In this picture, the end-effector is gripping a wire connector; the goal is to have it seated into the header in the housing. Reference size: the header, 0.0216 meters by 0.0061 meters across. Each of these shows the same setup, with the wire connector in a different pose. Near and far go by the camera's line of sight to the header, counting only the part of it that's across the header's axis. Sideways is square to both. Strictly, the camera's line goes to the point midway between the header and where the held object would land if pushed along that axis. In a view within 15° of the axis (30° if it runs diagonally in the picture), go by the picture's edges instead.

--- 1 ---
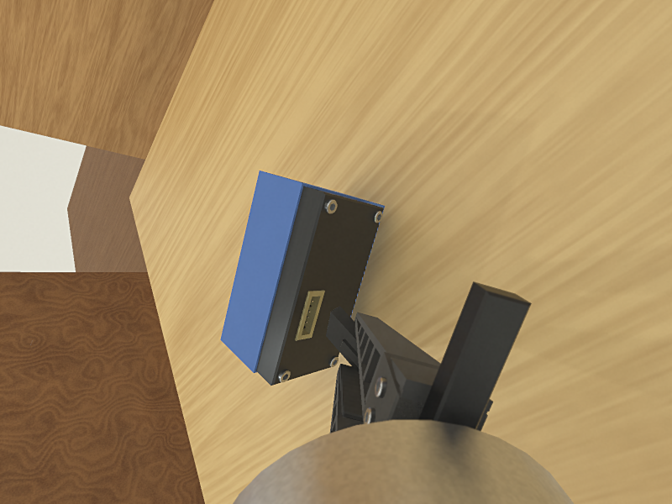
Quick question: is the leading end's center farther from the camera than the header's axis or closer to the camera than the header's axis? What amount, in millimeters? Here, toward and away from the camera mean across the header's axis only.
closer, 3.5 mm

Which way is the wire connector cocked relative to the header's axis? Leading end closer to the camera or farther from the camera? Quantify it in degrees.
closer, 13.5°
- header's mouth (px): (310, 315)

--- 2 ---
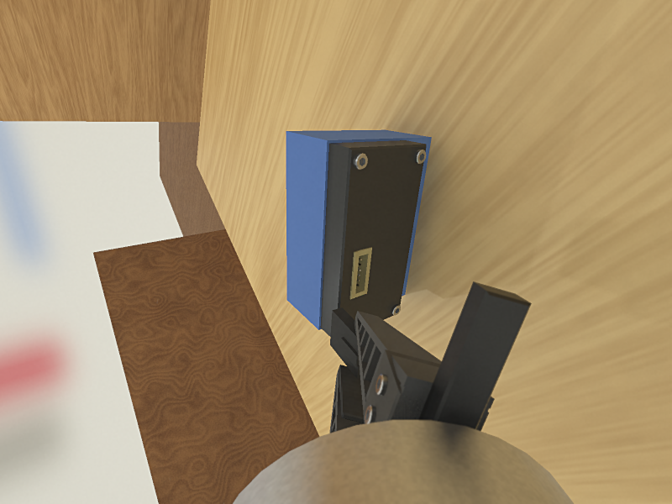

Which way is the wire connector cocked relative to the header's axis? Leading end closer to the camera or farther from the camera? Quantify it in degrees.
farther, 4.9°
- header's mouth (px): (361, 274)

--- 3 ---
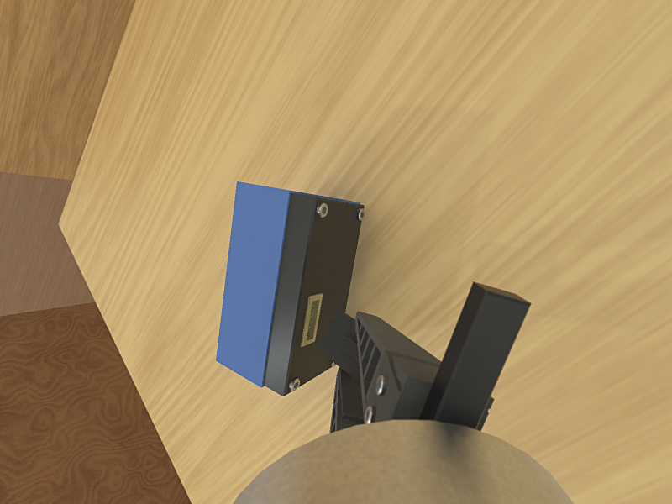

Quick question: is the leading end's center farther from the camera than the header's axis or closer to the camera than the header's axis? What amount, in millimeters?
closer, 3.2 mm

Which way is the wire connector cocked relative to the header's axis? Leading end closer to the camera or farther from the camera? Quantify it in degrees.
farther, 7.9°
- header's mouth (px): (312, 320)

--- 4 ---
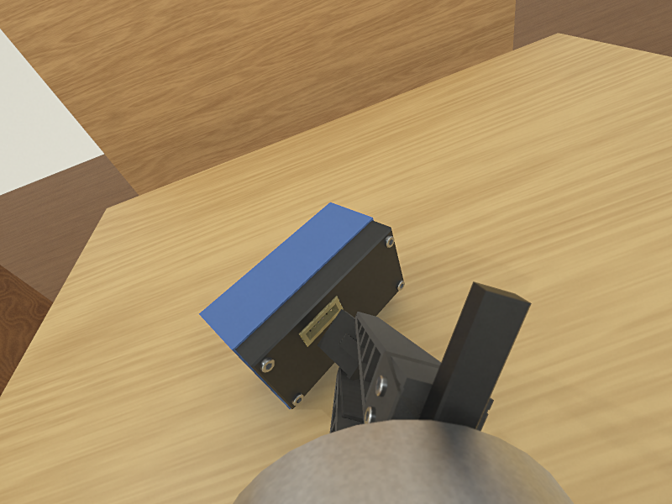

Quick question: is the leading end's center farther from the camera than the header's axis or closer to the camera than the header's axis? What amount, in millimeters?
closer, 0.2 mm

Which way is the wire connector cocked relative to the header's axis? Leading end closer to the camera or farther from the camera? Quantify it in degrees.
farther, 3.8°
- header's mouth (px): (323, 321)

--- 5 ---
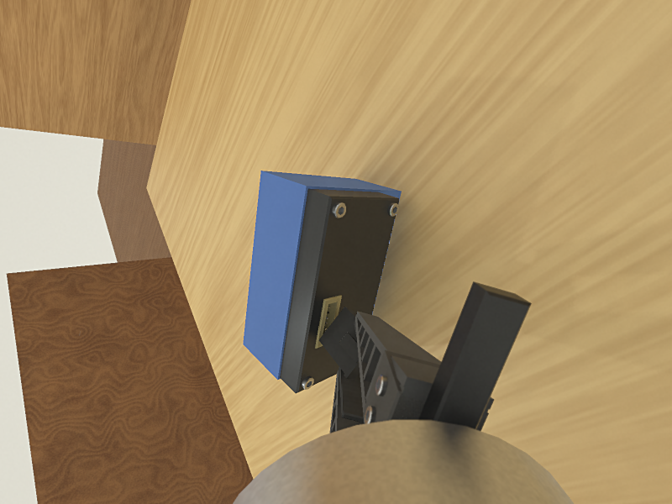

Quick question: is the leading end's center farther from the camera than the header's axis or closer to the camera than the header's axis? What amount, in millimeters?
farther, 1.7 mm

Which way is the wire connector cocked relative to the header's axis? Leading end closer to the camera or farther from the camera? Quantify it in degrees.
farther, 3.9°
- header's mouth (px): (329, 322)

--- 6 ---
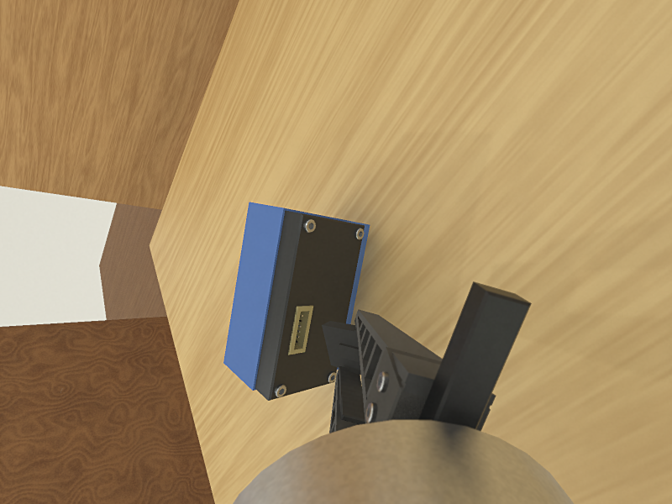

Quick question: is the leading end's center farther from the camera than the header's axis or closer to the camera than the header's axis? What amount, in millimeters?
closer, 1.2 mm

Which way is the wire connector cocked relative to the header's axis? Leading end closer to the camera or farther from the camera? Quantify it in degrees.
farther, 10.2°
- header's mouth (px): (301, 330)
